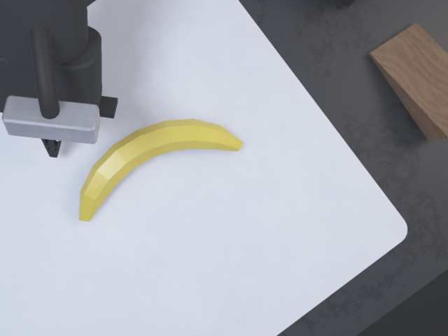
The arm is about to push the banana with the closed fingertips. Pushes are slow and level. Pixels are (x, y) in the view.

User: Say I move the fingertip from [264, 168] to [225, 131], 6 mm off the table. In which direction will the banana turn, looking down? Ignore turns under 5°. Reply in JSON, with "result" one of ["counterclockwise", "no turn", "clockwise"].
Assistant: {"result": "counterclockwise"}
